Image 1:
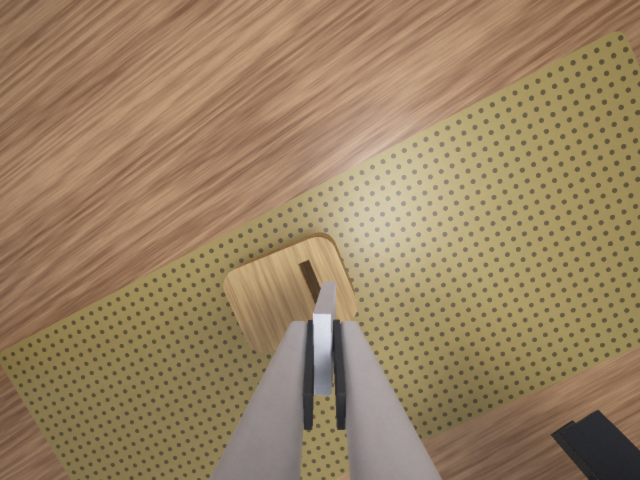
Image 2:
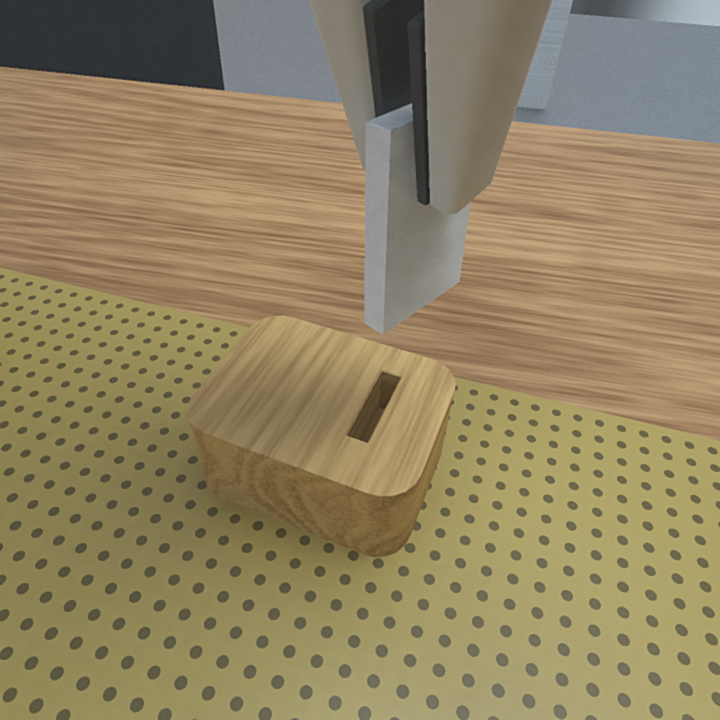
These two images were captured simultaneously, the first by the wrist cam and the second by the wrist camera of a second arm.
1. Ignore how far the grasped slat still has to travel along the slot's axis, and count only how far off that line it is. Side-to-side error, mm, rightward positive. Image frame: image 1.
11.2 mm

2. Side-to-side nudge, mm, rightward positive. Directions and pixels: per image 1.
-11.2 mm

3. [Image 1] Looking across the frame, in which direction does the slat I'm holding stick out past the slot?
To the right.

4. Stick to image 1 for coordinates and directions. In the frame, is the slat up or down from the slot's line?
It's down from the line in the frame.

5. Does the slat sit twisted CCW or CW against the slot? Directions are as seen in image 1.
It sits twisted 22° CW.

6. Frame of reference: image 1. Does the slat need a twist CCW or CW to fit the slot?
It needs a 22° twist CCW.

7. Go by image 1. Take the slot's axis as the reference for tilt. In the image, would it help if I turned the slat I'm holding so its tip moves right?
No

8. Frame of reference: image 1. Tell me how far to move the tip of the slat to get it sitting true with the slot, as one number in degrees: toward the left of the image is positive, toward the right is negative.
2°

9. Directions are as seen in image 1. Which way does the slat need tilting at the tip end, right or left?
Left
